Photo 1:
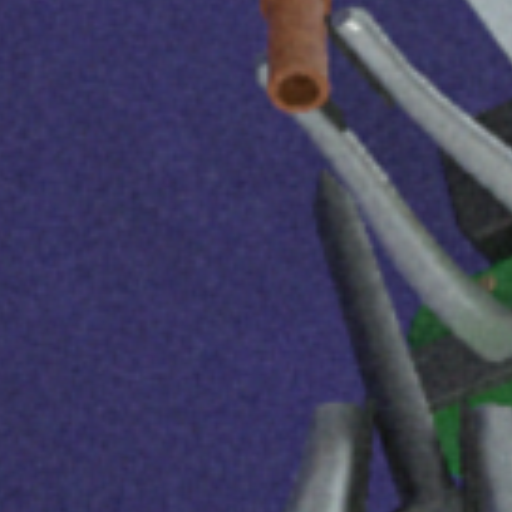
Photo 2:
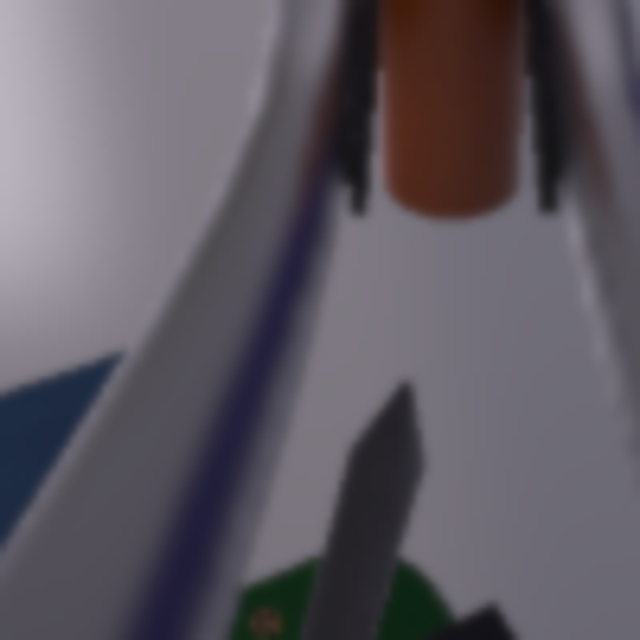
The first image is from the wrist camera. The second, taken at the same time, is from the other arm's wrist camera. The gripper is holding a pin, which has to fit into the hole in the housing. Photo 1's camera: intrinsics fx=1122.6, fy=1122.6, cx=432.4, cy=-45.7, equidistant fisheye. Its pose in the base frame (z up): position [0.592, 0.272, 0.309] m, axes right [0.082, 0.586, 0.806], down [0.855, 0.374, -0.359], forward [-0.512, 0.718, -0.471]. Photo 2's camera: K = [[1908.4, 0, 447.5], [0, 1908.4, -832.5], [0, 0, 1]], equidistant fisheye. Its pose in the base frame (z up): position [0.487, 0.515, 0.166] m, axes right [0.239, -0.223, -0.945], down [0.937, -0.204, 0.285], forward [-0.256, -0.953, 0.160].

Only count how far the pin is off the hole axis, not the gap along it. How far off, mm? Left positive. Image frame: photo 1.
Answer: -3 mm
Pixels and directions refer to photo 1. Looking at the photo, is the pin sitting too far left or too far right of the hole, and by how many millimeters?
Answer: Too far right, 3 mm
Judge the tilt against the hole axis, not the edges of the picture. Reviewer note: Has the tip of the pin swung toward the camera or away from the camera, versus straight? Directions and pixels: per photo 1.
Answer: The tip has swung 7° away from the camera.
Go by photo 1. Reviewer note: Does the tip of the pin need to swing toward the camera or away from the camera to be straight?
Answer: The tip needs to swing 7° toward the camera.
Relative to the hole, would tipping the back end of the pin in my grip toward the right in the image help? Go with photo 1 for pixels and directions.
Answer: No
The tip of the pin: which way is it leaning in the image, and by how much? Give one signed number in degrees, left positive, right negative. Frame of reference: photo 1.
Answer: 8°
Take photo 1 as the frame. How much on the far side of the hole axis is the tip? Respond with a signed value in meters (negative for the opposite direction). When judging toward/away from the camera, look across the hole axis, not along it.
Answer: -0.001
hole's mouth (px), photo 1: (298, 91)
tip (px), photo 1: (322, 171)
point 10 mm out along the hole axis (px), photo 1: (299, 133)
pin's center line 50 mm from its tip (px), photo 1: (408, 438)
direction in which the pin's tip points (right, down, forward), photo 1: [-0.26, -0.41, 0.88]
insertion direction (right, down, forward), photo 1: [-0.11, -0.52, 0.85]
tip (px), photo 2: (407, 383)
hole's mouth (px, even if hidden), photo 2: (452, 181)
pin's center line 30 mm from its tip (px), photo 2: (345, 607)
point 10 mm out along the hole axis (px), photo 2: (451, 285)
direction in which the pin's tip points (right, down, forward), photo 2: [0.18, -0.97, -0.18]
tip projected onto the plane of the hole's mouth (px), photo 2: (404, 186)
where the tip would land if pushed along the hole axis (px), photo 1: (317, 84)
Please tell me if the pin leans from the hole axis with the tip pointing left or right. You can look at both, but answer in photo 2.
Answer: right
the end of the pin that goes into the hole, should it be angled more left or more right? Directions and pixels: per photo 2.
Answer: left
